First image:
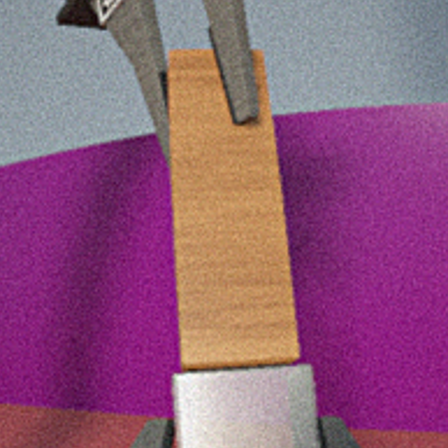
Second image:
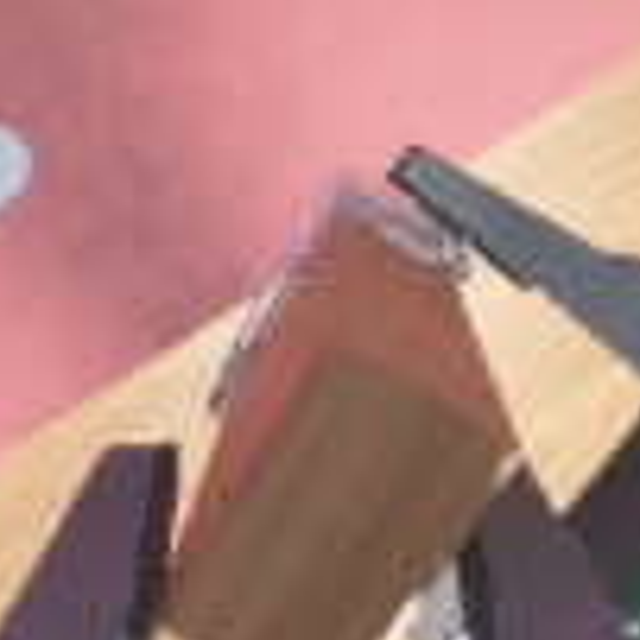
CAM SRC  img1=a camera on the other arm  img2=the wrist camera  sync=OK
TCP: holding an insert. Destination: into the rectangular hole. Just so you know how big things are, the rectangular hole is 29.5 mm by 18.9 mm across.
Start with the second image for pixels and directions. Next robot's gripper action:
It's lined up and straight, so guide it straight in.

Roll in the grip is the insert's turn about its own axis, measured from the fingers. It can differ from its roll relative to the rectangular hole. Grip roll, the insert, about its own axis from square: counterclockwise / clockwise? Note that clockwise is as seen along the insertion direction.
clockwise
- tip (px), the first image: (237, 370)
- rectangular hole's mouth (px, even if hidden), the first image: (238, 375)
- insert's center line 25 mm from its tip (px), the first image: (230, 277)
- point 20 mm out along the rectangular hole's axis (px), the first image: (232, 300)
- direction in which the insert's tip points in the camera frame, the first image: [0.08, 0.99, -0.14]
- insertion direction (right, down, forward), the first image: [0.09, 0.99, -0.14]
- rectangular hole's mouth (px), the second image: (344, 324)
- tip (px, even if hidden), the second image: (344, 325)
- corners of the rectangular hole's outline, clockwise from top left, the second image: (342, 202), (454, 271), (347, 441), (236, 375)
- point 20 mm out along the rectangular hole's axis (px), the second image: (343, 352)
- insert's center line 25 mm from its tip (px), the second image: (342, 361)
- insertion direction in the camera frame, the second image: [0.05, -0.17, 0.98]
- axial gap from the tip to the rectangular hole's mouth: 1.4 mm
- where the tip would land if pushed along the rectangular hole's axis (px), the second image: (344, 324)
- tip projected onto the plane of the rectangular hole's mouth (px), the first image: (238, 375)
